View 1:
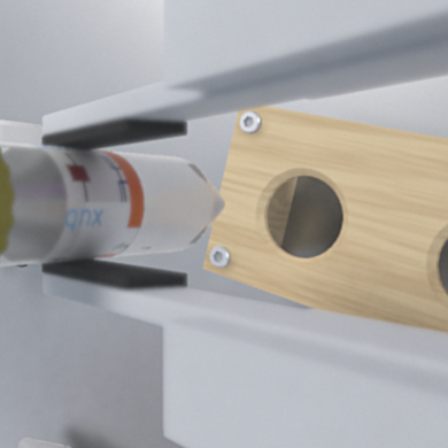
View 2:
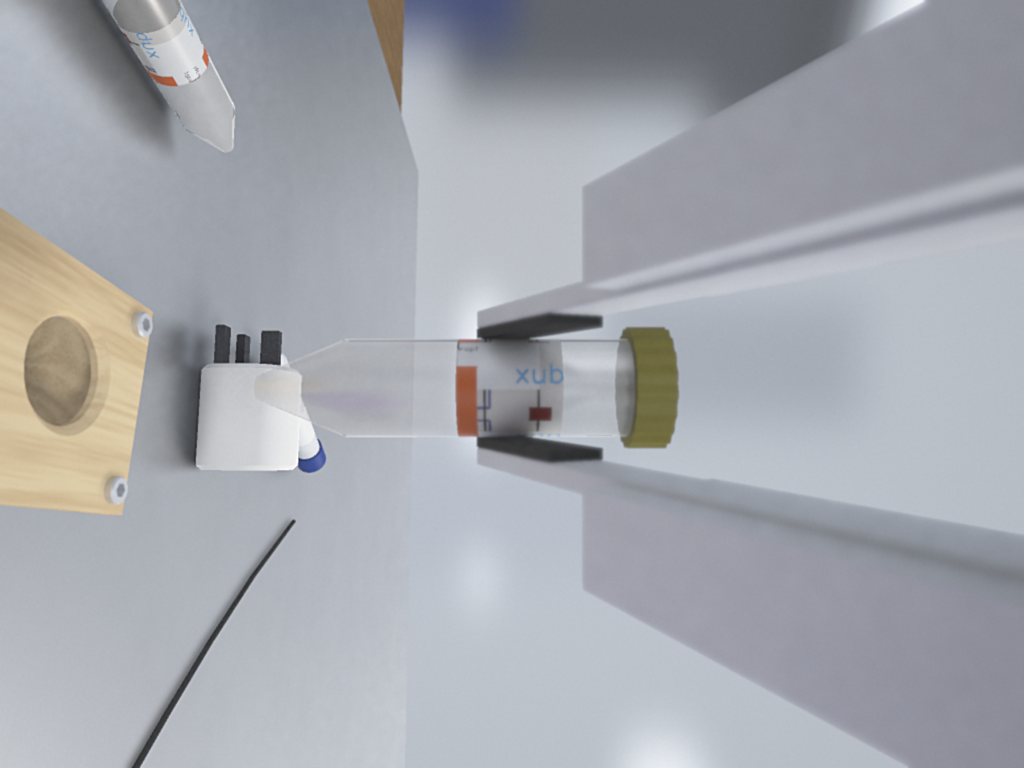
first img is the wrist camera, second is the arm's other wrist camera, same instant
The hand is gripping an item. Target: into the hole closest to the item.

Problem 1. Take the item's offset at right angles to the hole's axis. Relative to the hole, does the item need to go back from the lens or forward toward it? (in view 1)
Forward toward the lens, 4.5 mm.
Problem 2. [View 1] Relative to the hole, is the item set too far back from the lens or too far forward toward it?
Too far back from the lens, 4.5 mm.
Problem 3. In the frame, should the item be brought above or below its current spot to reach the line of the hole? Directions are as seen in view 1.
Below
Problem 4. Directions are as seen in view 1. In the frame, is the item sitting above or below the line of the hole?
Above
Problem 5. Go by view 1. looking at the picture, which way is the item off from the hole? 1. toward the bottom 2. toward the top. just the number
2
